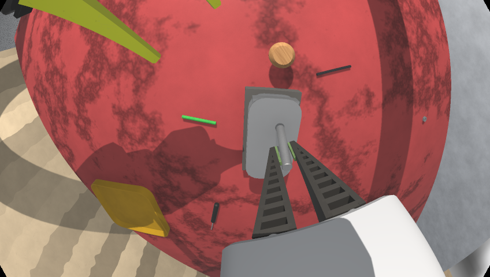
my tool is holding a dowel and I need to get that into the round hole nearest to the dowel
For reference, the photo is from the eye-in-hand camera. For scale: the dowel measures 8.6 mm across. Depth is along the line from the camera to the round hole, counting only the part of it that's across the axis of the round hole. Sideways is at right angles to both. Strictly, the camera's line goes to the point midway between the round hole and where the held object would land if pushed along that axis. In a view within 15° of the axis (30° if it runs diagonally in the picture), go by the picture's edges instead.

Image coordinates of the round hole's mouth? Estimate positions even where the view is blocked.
(279, 127)

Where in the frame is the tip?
(280, 128)

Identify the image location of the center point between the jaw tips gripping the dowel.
(282, 146)

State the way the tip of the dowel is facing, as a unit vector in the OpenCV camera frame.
[0.06, -0.60, 0.80]

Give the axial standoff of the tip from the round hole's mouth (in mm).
2

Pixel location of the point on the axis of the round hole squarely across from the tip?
(280, 128)

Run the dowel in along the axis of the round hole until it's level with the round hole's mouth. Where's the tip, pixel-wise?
(279, 127)

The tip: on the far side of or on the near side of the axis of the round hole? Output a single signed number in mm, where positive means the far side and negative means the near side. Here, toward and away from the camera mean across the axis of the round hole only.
0

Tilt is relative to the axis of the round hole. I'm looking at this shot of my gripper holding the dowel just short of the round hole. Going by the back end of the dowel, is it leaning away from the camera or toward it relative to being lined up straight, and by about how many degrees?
Away from the camera, 6°

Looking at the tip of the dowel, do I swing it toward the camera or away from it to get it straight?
Away

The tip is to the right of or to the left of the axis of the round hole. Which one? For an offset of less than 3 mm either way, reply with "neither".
neither
